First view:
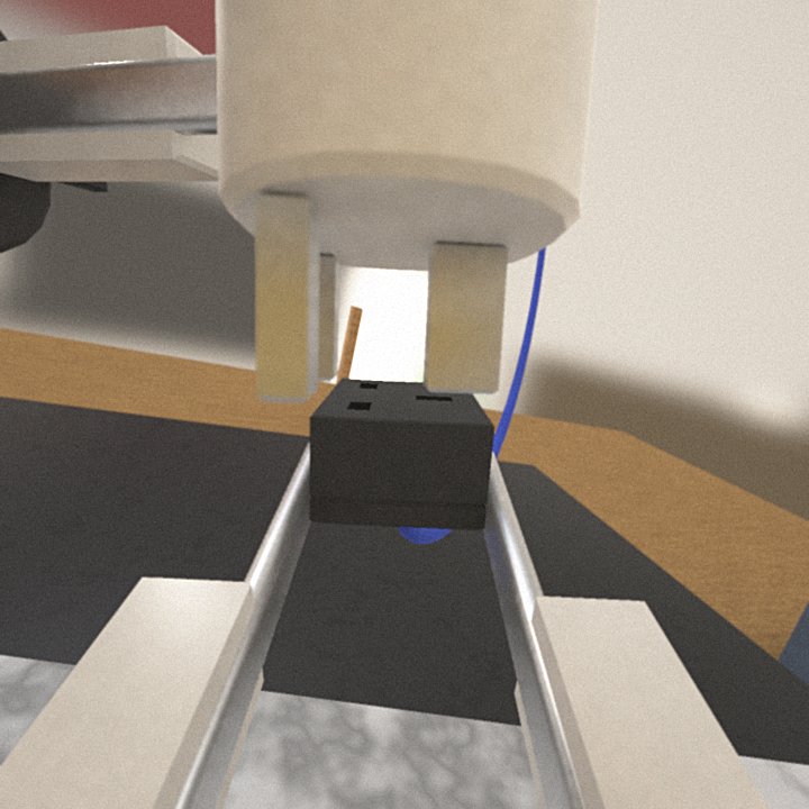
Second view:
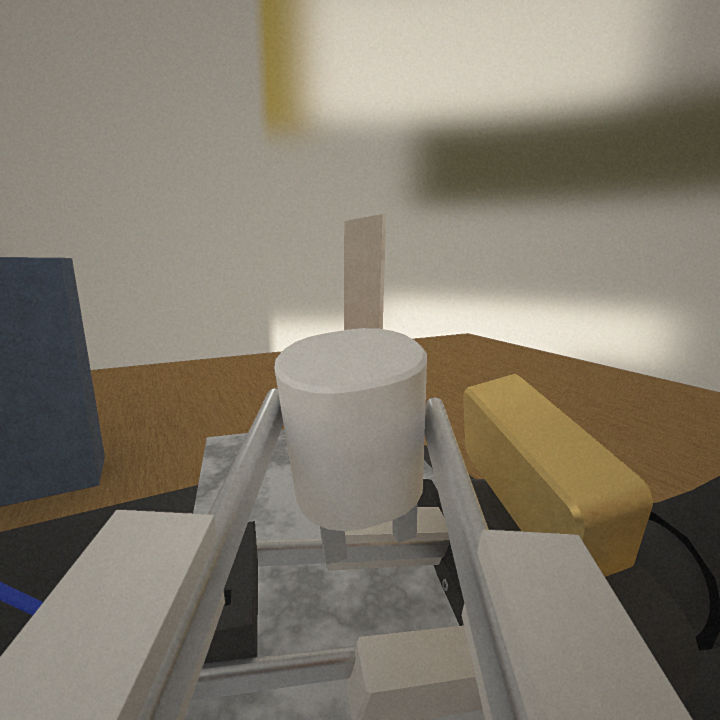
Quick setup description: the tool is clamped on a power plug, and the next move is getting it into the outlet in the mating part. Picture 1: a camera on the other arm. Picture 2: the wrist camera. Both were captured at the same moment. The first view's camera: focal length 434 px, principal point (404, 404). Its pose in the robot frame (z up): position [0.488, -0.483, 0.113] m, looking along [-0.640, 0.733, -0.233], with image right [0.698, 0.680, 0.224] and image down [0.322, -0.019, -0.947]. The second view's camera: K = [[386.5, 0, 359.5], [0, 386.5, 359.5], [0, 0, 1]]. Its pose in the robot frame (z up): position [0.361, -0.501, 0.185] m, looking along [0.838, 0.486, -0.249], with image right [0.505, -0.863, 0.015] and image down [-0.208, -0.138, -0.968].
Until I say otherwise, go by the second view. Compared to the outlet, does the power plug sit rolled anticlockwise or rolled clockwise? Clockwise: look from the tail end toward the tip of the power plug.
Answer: Anticlockwise
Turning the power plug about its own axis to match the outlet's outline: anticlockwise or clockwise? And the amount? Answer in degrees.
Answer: 4.1° clockwise
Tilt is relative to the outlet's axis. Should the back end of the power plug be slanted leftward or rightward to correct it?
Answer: It should be slanted rightward.
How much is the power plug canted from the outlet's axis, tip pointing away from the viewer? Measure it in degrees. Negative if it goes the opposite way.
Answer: +0.5
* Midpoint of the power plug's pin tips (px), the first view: (393, 389)
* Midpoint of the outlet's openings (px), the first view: (403, 396)
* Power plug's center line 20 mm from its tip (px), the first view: (400, 203)
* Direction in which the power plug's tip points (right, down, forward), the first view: [-0.04, 0.99, 0.13]
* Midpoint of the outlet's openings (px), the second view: (183, 575)
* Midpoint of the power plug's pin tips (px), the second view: (361, 521)
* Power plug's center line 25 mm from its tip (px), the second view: (357, 461)
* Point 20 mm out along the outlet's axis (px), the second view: (174, 528)
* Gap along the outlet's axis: 13.3 mm
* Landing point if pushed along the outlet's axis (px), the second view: (359, 551)
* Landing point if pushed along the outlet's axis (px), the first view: (388, 497)
